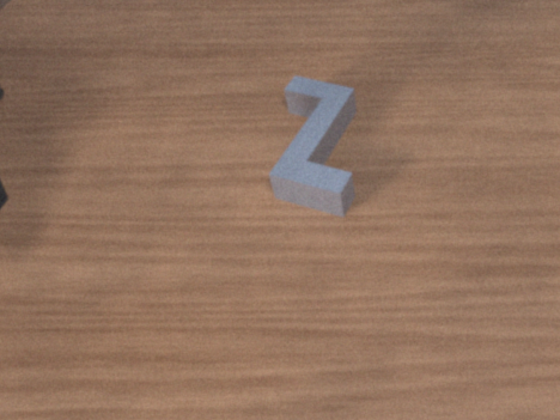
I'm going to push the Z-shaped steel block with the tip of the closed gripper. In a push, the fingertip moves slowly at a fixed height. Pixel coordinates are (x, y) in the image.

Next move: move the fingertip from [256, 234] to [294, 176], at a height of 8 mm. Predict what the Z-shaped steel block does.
It slides along with almost no turn.
